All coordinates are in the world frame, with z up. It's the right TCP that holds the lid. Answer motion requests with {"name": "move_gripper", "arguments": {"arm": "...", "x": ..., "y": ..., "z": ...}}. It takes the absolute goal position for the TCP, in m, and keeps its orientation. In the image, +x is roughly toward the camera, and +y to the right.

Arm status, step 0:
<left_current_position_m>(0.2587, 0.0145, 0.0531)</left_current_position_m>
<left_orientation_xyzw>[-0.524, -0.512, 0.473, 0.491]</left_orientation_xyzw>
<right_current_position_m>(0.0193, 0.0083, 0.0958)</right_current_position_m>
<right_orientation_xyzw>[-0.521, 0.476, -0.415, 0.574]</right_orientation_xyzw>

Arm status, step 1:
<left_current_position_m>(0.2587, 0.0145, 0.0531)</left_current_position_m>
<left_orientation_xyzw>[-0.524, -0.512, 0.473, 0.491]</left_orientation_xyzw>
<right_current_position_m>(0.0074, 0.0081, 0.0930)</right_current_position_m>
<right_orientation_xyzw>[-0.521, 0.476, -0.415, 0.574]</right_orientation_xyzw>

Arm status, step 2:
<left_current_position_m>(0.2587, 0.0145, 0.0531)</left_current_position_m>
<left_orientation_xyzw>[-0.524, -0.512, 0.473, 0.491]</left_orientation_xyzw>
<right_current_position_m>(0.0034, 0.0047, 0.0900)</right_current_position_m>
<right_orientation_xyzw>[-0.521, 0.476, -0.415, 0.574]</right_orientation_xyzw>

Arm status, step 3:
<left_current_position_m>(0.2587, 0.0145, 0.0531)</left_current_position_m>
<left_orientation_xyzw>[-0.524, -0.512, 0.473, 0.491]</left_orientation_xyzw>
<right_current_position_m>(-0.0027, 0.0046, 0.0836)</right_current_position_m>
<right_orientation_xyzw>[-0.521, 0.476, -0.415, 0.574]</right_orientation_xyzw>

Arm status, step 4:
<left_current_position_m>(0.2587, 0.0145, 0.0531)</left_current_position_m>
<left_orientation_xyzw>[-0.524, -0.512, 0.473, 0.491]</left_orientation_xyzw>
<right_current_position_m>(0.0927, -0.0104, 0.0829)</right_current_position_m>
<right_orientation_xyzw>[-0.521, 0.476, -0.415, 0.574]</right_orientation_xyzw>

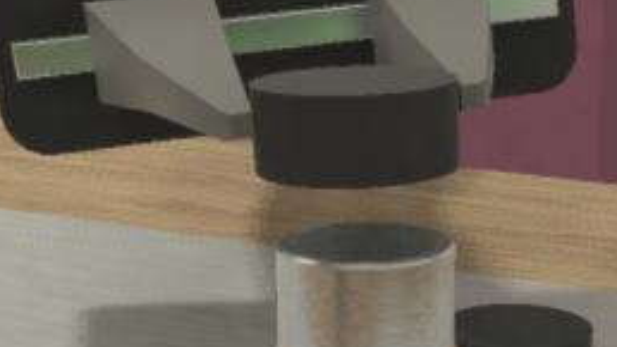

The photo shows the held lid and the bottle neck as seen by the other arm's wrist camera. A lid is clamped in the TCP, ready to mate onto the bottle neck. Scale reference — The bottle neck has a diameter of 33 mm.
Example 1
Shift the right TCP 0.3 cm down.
{"name": "move_gripper", "arguments": {"arm": "right", "x": 0.0927, "y": -0.0104, "z": 0.0799}}

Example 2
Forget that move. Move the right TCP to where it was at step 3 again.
{"name": "move_gripper", "arguments": {"arm": "right", "x": -0.0027, "y": 0.0046, "z": 0.0836}}

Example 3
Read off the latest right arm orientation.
[-0.521, 0.476, -0.415, 0.574]
